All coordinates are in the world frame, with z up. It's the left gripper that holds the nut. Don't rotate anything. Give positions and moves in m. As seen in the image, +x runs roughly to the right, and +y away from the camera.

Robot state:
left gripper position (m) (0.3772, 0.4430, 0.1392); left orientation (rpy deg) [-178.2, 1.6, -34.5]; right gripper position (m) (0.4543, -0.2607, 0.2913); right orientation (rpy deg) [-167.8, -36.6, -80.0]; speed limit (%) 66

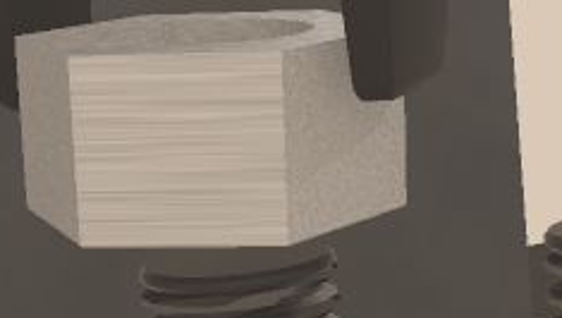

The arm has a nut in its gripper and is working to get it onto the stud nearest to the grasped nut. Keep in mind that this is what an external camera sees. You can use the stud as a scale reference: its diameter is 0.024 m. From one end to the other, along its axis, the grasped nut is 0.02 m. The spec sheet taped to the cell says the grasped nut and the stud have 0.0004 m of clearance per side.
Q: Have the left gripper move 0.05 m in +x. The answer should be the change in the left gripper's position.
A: (0.0500, 0.0000, 0.0000)
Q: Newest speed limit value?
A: 66%
